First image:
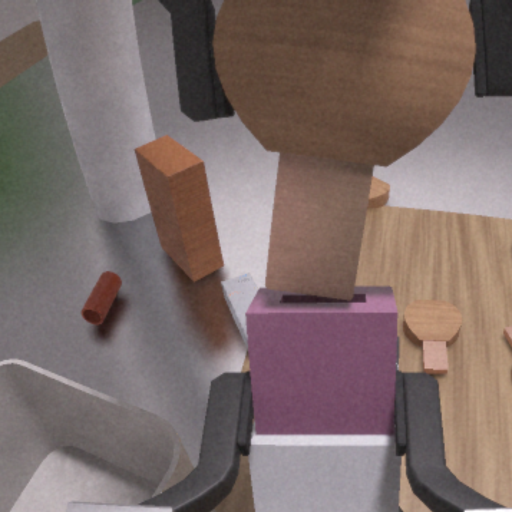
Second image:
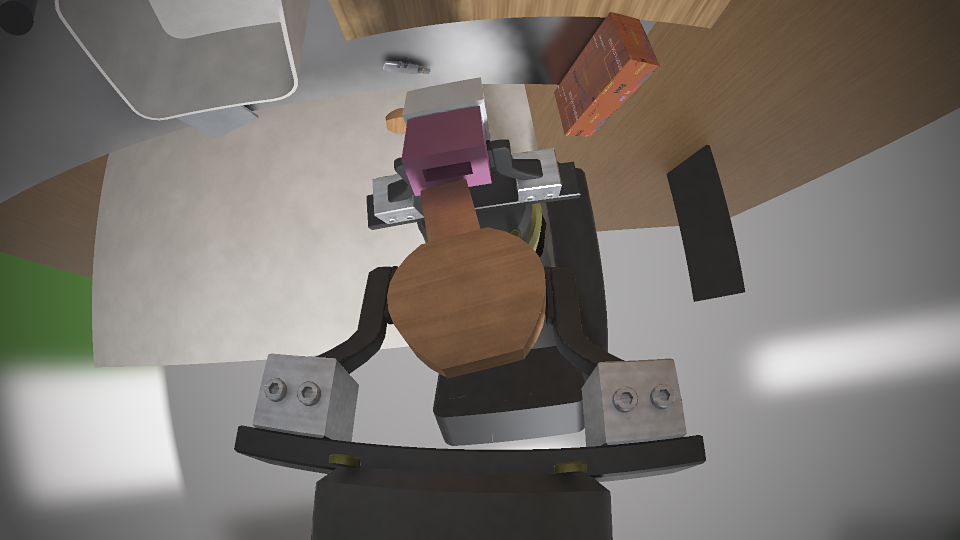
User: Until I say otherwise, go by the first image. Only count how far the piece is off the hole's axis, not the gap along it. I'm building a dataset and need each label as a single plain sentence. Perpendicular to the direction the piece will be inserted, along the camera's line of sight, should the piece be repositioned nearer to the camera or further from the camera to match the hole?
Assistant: It should be repositioned further from the camera.
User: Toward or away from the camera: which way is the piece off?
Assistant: Toward the camera
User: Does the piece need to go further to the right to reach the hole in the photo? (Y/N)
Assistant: Y
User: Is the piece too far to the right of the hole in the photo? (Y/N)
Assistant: N
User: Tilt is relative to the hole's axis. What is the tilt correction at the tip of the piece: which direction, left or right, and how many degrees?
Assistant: Right, 8°
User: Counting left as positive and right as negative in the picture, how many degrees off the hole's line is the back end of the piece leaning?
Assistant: -8°
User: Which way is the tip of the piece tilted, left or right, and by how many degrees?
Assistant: Left, 8 degrees
